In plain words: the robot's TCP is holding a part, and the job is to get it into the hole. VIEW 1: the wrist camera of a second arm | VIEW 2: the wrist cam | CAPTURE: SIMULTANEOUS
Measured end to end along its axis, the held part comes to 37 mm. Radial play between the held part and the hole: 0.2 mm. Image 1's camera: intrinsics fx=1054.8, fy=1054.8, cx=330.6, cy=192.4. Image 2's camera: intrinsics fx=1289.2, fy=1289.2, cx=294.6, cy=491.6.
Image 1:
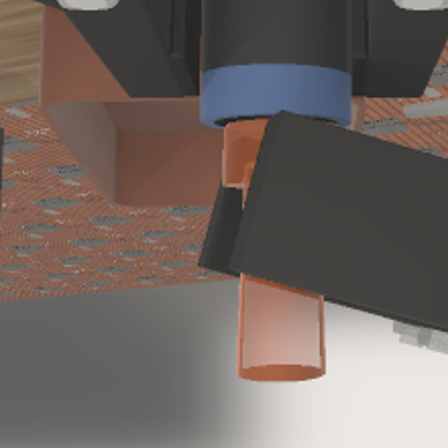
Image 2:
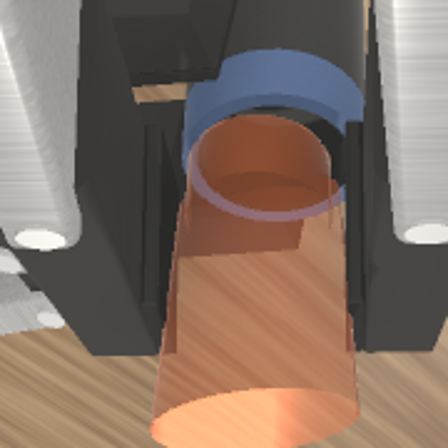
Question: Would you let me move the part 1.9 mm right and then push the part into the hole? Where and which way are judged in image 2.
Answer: Yes. It's already straight, so go ahead.

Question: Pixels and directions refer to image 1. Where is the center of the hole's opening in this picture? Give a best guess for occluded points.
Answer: (276, 123)

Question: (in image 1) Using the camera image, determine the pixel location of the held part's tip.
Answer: (282, 126)

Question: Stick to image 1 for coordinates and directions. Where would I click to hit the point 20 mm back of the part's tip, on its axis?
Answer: (281, 257)

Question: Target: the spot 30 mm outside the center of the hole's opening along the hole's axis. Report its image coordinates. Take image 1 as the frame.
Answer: (275, 318)

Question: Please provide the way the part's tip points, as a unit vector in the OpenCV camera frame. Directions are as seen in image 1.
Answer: [0.00, -1.00, 0.06]

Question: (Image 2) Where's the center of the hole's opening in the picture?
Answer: (275, 161)

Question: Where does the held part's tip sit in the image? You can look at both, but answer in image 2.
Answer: (259, 163)

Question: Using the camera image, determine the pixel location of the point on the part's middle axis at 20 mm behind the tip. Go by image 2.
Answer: (256, 294)

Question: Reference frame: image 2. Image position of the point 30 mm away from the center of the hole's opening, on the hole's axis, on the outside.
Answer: (272, 364)

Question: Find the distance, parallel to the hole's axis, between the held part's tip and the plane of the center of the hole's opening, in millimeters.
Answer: 0.6 mm

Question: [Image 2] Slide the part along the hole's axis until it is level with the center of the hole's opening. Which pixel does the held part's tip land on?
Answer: (259, 159)

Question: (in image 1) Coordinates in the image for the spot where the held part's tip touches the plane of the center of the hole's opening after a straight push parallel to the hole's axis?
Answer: (282, 122)
